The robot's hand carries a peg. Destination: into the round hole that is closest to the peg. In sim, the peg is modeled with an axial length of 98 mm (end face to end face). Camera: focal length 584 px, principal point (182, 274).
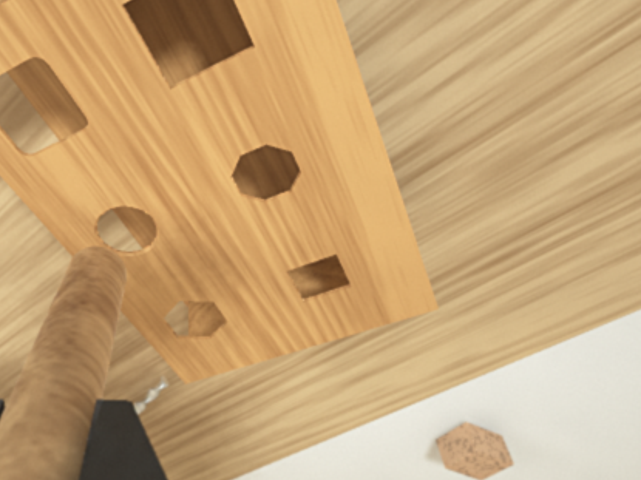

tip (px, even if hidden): (98, 270)
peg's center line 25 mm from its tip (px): (85, 309)
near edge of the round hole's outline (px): (130, 208)
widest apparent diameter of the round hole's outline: 61 px
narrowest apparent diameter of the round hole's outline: 46 px
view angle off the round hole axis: 41°
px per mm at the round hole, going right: 3.2
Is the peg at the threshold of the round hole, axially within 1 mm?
no
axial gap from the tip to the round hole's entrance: 15.3 mm
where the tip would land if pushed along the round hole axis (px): (103, 237)
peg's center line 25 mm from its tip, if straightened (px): (87, 334)
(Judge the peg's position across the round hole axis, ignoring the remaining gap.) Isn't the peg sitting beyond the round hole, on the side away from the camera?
Yes
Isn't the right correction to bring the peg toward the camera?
Yes
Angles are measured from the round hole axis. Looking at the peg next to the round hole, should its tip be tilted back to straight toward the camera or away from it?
Its tip should be tilted back toward the camera.
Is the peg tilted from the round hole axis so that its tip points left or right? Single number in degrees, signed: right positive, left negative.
3
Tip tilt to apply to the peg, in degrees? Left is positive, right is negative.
+3°
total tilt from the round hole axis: 20°
